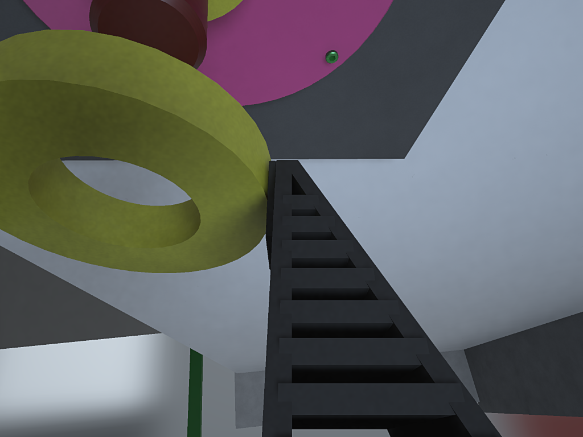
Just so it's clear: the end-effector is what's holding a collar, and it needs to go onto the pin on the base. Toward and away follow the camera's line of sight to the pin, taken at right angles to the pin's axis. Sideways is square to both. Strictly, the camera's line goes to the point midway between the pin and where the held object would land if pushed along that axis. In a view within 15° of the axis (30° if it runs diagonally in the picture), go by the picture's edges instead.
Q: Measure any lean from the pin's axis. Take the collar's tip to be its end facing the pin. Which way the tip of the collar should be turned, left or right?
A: It should be turned to the left.
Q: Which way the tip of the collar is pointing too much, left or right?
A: It points too much to the right.
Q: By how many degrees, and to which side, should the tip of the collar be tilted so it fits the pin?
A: 7° to the left
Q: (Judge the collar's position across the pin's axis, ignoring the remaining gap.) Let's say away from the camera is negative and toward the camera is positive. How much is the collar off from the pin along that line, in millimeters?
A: -12 mm
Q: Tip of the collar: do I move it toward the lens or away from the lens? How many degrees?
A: Toward the lens, 3°
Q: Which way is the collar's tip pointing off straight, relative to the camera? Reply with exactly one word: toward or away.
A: away
